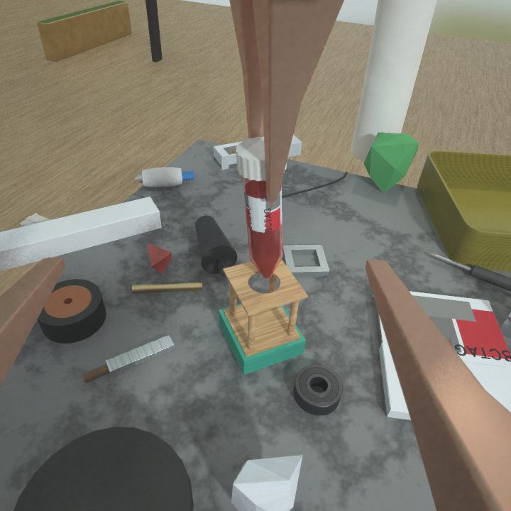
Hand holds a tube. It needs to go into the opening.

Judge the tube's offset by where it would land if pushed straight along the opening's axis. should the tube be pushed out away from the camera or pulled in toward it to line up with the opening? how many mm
pulled in toward the camera, 4.7 mm
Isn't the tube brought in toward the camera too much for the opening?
No
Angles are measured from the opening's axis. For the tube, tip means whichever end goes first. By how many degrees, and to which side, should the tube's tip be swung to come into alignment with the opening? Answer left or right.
5.2 degrees, left
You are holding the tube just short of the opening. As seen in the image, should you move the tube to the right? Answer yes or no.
No
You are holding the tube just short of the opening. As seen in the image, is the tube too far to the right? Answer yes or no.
Yes
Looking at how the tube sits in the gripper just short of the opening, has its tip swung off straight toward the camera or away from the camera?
Its tip has swung 1.6° away from the camera.
